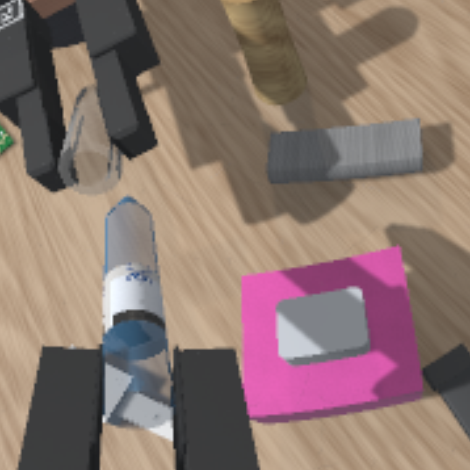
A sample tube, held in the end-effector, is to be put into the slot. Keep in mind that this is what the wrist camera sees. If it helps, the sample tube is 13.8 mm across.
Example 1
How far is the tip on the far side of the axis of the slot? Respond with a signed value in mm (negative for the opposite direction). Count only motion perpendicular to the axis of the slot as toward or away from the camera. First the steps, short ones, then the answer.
Tip at (128,200), slot at (89,169)
Gap along the axis ≈ 21.2 mm
Pushed straight in, it lands at (129,168)
Its miss has a component of 4.1 px to the near side
Scale that way ≈ 2.47 px/mm
Offset = 4.1 / 2.47 = 1.7 mm
So: -1.7
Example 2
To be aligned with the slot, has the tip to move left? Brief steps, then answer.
Tip at (128,200), slot at (89,169)
Gap along the axis ≈ 21.2 mm
Pushed straight in, it lands at (129,168)
Its miss has a component of 38.9 px right
Scale that way ≈ 2.94 px/mm
Offset = 38.9 / 2.94 = 13.2 mm
So: yes
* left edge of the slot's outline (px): (68,166)
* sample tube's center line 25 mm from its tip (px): (130,246)
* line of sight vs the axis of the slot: 29°
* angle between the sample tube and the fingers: 2°
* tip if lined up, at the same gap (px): (84,200)
